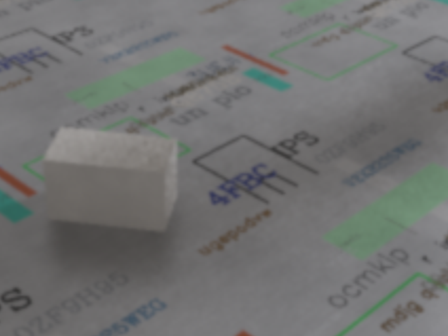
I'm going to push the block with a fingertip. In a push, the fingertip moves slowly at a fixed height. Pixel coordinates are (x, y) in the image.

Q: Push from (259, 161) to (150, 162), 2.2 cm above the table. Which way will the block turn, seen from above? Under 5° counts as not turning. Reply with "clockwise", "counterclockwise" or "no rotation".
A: no rotation
